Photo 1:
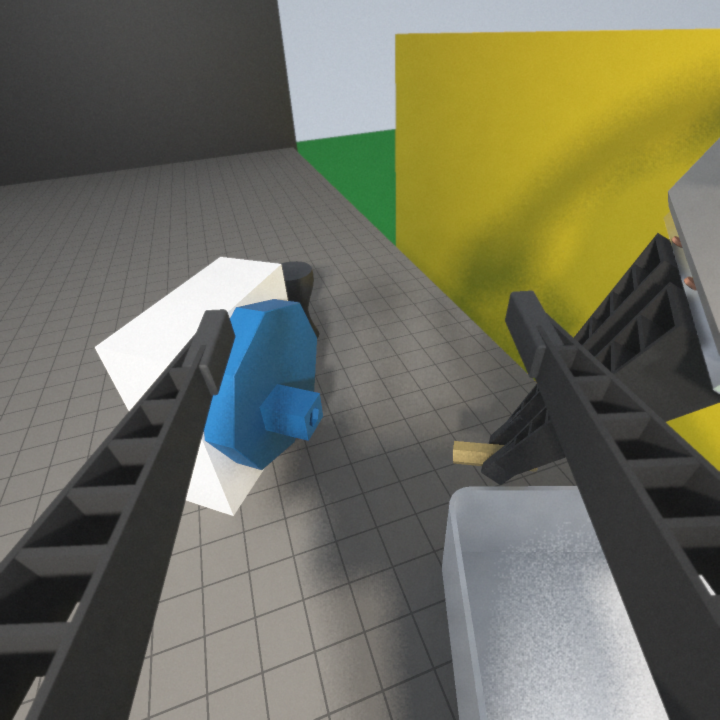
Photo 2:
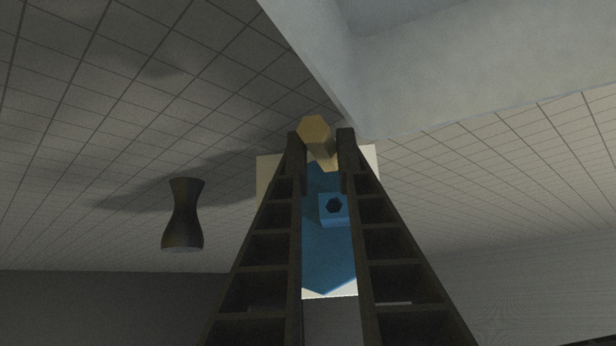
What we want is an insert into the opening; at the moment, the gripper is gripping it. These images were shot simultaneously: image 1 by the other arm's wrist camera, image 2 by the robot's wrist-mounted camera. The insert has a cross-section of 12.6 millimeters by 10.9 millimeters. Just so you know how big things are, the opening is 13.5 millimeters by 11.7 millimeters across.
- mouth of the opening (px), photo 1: (314, 416)
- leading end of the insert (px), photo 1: (453, 452)
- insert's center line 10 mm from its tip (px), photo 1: (473, 453)
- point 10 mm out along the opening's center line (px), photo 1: (329, 420)
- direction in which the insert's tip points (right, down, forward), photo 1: [-0.96, -0.03, 0.29]
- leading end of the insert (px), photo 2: (330, 160)
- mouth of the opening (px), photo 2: (333, 204)
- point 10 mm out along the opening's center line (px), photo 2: (332, 201)
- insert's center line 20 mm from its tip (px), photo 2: (322, 147)
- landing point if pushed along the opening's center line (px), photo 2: (337, 206)
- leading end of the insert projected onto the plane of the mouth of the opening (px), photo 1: (311, 418)
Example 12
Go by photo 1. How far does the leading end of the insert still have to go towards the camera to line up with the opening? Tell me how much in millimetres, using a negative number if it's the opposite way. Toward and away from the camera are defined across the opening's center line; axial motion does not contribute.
-3
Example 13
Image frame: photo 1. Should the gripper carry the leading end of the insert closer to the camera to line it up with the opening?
no
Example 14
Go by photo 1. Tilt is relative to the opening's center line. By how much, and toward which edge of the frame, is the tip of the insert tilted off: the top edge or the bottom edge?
8° toward the bottom edge
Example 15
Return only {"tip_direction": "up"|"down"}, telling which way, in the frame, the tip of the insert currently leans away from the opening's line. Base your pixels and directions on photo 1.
{"tip_direction": "down"}
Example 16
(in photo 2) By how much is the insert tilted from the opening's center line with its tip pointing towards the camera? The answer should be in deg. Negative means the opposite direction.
-5
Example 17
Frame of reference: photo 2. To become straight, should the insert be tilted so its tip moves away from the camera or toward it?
It should be tilted so its tip moves toward the camera.
